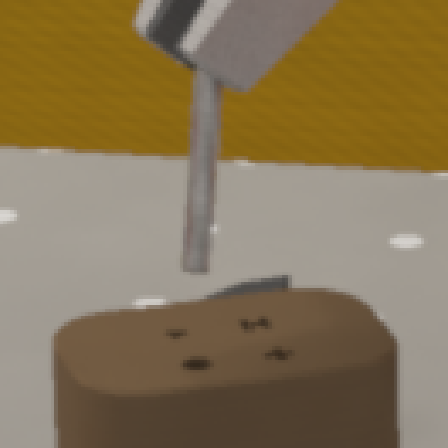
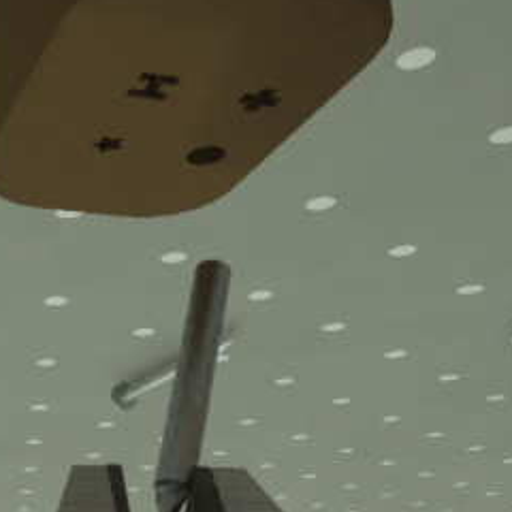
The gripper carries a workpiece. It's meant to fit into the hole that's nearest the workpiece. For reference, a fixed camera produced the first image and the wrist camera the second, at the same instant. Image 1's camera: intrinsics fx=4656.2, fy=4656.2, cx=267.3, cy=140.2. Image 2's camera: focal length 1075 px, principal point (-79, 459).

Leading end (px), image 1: (195, 272)
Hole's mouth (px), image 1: (197, 364)
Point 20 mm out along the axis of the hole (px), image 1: (194, 232)
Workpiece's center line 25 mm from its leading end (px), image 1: (207, 96)
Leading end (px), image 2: (213, 268)
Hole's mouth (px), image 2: (205, 155)
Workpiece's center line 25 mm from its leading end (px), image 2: (179, 458)
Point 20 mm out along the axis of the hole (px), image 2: (217, 319)
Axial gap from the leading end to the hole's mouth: 14 mm
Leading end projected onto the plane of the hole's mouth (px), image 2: (205, 155)
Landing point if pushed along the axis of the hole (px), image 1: (197, 364)
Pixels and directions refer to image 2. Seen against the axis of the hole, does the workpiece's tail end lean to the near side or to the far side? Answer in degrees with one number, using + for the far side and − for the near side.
-18.2
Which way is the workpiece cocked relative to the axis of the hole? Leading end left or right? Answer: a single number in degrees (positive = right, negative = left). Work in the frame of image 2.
10.8
